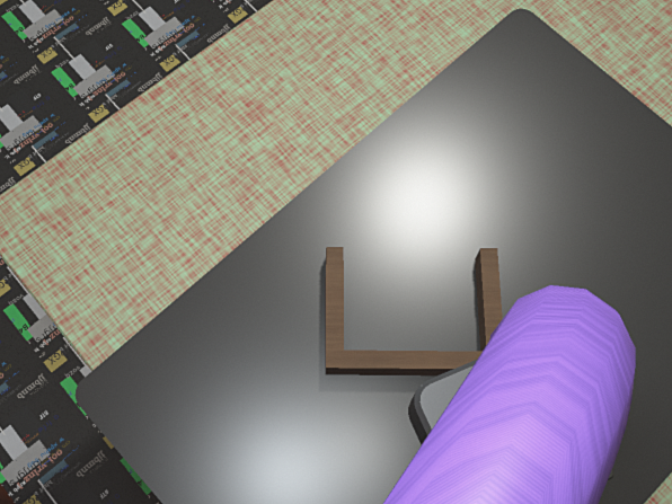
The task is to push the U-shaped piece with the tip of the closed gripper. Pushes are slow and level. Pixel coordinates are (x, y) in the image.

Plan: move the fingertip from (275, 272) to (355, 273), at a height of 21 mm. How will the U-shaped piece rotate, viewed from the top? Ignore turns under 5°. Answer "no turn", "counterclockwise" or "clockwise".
clockwise
